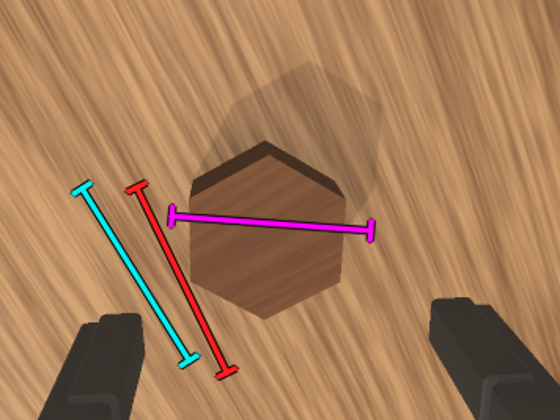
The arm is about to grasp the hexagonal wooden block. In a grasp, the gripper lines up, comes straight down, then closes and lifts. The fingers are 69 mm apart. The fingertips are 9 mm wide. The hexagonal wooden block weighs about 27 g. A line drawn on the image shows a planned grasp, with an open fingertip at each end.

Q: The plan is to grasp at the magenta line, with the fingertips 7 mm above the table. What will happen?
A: It's held firmly, and lifts cleanly.
